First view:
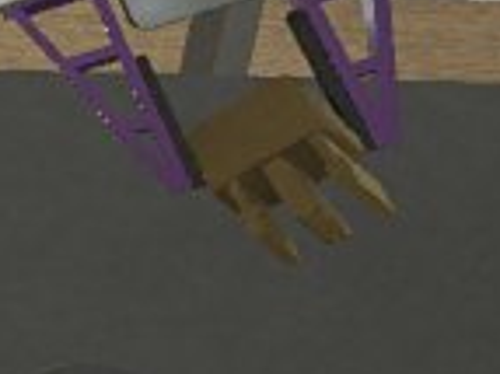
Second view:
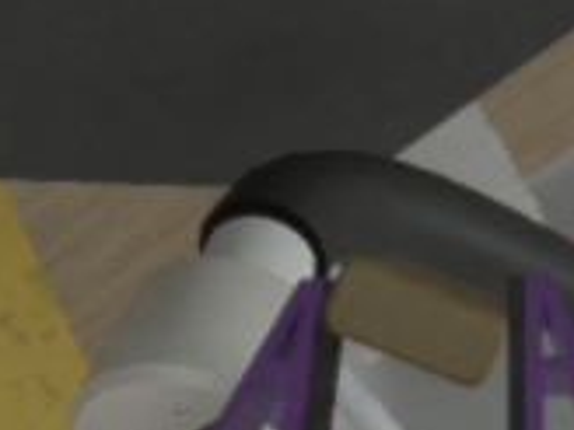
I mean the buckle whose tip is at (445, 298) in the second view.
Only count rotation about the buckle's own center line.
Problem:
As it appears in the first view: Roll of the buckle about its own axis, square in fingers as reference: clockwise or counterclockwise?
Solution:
counterclockwise

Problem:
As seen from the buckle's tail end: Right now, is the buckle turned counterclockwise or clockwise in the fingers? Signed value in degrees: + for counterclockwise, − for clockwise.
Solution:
-24

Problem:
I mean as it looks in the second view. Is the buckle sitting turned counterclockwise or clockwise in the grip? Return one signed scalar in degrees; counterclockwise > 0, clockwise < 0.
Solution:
-24

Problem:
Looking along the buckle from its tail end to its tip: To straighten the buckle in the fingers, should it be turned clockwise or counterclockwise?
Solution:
counterclockwise
